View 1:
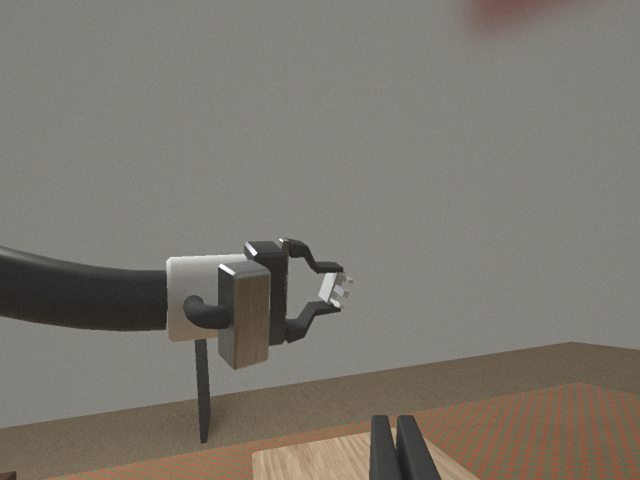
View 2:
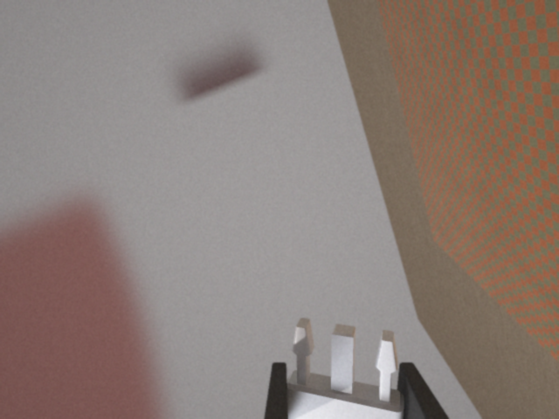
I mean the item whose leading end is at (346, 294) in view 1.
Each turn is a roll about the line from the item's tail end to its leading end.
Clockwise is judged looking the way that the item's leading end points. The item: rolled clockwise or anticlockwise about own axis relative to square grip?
Anticlockwise
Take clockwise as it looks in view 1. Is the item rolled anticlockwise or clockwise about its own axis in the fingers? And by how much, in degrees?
Clockwise, 19°
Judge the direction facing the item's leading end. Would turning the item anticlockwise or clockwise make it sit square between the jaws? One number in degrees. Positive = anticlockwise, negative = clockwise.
+19
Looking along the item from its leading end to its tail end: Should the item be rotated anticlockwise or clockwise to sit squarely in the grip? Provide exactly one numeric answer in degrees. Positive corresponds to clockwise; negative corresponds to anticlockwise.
-19
